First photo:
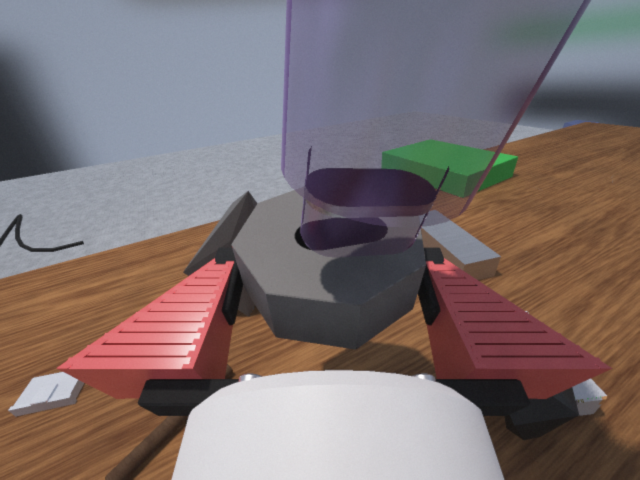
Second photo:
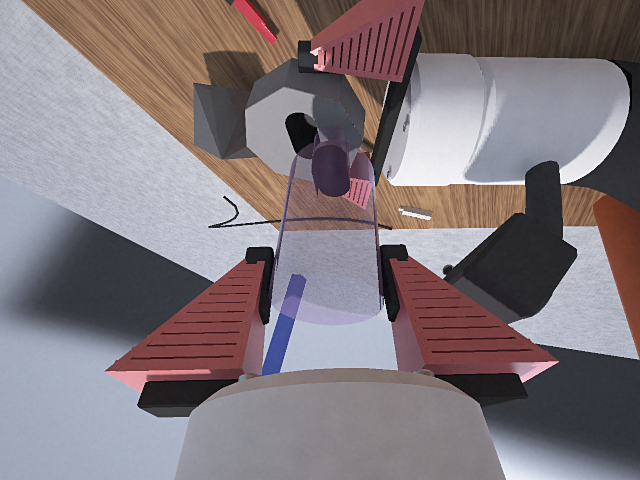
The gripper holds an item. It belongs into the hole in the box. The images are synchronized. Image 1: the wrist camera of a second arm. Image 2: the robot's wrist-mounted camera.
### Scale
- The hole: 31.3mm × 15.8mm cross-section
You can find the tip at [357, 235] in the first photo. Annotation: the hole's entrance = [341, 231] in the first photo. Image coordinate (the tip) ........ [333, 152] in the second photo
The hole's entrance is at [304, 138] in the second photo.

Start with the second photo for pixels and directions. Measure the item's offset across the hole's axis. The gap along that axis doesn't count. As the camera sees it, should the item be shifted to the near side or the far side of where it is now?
the far side
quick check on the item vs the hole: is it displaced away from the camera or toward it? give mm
toward the camera, 5 mm
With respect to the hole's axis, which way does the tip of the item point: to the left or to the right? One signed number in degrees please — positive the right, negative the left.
-2.4
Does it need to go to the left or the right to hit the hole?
left
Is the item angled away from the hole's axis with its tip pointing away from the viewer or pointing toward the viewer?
Away
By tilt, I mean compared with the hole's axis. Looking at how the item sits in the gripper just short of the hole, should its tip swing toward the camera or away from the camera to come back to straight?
Its tip should swing 9.1° toward the camera.
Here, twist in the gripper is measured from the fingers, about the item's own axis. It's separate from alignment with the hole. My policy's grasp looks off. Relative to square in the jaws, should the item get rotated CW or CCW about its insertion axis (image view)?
CW
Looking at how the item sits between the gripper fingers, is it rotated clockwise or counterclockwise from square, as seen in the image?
Counterclockwise
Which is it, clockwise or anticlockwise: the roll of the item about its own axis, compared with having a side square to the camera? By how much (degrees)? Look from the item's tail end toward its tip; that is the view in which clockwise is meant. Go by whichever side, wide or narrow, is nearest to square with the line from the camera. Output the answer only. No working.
Anticlockwise, 9.5 deg
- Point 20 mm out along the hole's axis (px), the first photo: [342, 175]
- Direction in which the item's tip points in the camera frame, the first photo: [-0.12, 0.72, 0.68]
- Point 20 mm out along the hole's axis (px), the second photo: [298, 167]
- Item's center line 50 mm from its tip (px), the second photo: [329, 233]
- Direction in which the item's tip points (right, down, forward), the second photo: [0.06, -0.81, 0.58]
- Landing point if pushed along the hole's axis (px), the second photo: [335, 136]
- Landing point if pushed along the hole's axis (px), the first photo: [355, 264]
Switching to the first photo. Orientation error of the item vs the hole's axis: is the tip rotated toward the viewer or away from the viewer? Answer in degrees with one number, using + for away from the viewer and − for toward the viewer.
2.5
